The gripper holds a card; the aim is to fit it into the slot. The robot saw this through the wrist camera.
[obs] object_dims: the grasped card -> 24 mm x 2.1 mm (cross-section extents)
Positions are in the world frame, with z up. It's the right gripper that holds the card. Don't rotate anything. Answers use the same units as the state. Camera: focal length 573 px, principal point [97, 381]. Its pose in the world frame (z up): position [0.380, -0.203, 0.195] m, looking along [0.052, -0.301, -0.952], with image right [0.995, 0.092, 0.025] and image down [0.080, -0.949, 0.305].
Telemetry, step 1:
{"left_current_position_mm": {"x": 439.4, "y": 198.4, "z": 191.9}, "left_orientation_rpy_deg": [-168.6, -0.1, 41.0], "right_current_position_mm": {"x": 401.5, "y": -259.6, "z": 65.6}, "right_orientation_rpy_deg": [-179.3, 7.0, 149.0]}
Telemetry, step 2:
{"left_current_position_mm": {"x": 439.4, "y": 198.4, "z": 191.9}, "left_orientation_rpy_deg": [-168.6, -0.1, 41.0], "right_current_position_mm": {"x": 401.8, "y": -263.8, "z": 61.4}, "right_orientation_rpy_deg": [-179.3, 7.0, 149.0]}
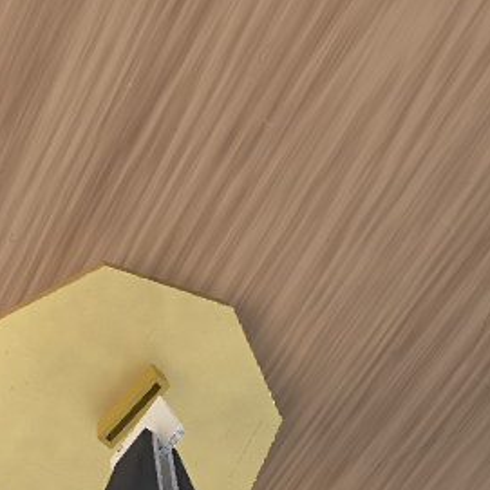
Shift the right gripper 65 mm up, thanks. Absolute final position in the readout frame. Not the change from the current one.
{"x": 401.8, "y": -263.8, "z": 126.4}

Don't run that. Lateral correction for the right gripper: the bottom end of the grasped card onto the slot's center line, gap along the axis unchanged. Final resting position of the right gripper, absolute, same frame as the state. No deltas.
{"x": 401.8, "y": -263.7, "z": 61.4}
